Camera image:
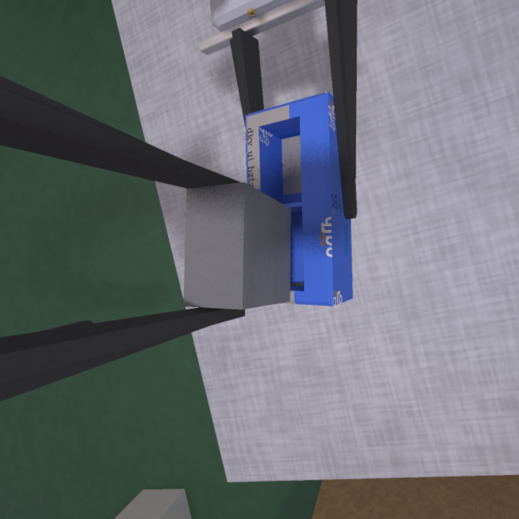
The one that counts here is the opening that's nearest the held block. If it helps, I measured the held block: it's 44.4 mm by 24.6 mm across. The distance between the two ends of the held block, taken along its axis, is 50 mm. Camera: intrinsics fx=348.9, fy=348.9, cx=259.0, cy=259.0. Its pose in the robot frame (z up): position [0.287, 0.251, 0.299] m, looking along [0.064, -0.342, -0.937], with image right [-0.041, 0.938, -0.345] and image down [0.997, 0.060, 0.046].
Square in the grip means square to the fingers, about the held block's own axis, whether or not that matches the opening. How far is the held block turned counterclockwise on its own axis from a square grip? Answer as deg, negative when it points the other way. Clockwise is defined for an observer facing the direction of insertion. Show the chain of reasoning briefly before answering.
Across its leading end, its midline runs from (266, 300) to (267, 210)
Square in the fingers, that would run from (266, 300) to (267, 210)
So it's rolled about 0°
=> 0
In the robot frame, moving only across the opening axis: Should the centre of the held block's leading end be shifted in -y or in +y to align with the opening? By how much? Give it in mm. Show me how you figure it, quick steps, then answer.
Move down in the image ≈ -2.9 mm, along [1.00, 0.07, 0.02]
Move away from the camera ≈ 3.4 mm, along [0.08, -0.98, -0.20]
y: -2.9 × 0.07 + 3.4 × -0.98 = -3.5 mm
=> -y, 3.5 mm
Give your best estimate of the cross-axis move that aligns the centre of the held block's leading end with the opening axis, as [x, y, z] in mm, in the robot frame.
[-2.7, -3.5, -0.7]
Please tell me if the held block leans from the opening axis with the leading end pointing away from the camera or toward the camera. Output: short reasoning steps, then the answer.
Leading end at (266, 255)
50 mm back along its center line: (213, 246)
If it were straight, that would be at (198, 257)
The difference has a component of 14.5 px toward the camera
At about 2.1 px/mm, that's 14.5 / 2.1 = 6.9 mm
Its rear end leans asin(6.9 / 50) = 8° that way, so its leading end points away from the camera
=> away
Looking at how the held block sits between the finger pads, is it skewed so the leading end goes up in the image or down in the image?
down
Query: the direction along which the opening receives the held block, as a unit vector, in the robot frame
[0.01, 0.20, -0.98]
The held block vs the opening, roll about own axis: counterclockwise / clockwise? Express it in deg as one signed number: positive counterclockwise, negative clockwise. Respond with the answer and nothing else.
0
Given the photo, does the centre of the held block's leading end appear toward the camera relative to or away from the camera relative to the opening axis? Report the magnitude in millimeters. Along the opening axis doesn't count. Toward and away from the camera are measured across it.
toward, 3.4 mm
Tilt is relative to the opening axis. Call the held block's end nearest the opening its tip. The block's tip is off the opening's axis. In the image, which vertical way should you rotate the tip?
Up
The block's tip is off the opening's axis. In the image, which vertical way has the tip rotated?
Down
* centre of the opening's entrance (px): (281, 249)
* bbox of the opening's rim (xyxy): [261, 205, 304, 291]
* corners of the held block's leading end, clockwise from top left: (245, 212), (290, 209), (290, 301), (243, 299)
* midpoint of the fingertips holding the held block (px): (239, 250)
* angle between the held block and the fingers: 9°
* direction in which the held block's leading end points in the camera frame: [0.40, 0.06, 0.91]
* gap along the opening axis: 22.3 mm
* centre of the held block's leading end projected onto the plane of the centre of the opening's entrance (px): (287, 254)
